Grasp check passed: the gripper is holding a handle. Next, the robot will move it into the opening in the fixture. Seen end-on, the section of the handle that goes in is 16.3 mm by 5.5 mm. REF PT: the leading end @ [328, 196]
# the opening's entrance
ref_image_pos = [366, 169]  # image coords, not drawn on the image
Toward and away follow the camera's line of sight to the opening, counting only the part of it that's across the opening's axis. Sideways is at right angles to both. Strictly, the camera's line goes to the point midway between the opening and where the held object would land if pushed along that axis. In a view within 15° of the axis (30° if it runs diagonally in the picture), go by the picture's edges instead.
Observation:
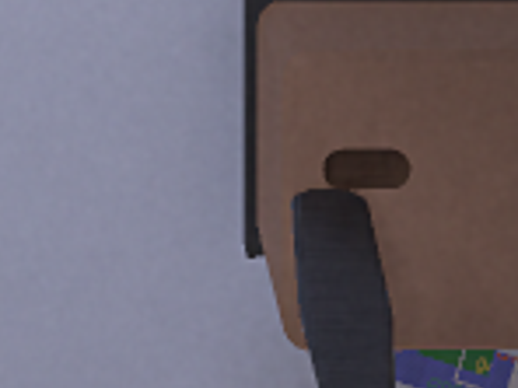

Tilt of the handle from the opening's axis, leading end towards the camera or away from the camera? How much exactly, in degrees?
towards, 2°
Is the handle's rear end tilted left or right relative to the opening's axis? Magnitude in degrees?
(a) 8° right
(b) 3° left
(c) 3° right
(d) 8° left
d
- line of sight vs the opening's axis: 23°
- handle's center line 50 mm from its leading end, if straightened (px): [381, 319]
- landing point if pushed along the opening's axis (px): [324, 187]
